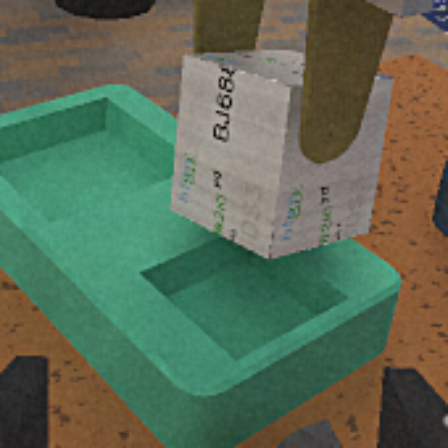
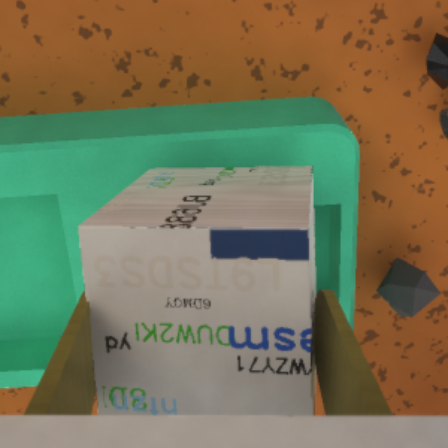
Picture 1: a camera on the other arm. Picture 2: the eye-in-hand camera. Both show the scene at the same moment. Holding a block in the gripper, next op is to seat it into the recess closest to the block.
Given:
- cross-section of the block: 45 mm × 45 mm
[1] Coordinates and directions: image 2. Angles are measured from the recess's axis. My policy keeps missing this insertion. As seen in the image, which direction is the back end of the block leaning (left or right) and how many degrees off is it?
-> Left, 10 degrees
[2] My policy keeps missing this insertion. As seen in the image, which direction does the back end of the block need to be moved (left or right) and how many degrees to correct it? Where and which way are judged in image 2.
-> Right, 10 degrees
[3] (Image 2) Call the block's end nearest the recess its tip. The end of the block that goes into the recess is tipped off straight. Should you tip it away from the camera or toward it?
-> toward
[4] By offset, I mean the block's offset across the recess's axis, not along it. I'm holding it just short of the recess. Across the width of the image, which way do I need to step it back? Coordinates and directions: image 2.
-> To the right.
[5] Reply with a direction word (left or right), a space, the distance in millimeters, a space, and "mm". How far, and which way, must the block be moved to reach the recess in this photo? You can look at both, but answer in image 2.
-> right 8.3 mm
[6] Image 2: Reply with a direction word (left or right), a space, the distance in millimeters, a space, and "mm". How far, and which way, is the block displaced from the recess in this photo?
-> left 8.3 mm
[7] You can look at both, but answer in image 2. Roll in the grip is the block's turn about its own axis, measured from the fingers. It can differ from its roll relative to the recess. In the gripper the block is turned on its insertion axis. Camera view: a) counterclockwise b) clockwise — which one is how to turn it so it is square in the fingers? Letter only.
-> b
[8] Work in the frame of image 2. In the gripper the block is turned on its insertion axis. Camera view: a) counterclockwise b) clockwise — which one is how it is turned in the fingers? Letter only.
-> a
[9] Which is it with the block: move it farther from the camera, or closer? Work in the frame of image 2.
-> Move it farther from the camera, 18.7 mm.
